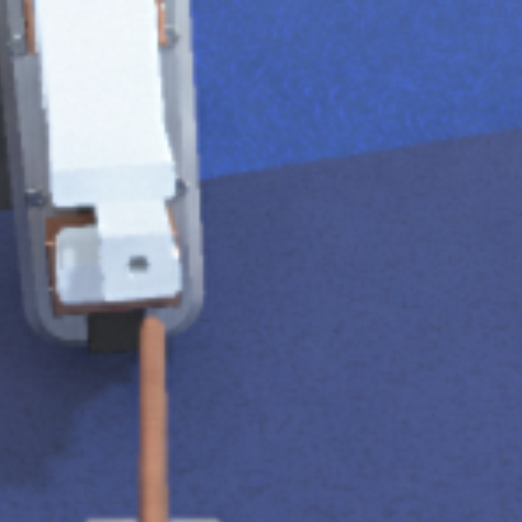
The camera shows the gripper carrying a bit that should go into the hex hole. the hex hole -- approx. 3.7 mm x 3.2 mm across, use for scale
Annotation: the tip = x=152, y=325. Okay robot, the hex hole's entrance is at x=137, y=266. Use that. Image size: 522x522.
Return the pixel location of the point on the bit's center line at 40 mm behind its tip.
x=153, y=491

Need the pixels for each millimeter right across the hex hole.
6.4

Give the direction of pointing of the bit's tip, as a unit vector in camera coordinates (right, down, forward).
[0.00, -0.43, 0.90]

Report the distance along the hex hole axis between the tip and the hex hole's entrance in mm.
28.5 mm

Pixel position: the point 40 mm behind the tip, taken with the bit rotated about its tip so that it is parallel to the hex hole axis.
x=178, y=467

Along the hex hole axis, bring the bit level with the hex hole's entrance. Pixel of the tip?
x=139, y=254

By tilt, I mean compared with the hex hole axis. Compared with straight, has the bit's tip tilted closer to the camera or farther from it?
Closer to the camera.

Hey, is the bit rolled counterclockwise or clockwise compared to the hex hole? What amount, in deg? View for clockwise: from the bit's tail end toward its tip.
Can't tell exactly from this view: probably between 21° clockwise and 22° counterclockwise. A closer look or another angle would help.

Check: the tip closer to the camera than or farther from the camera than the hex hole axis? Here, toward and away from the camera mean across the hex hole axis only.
closer

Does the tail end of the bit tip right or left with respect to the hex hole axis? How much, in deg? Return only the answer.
left, 5°

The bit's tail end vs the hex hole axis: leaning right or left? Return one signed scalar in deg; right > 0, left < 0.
-5
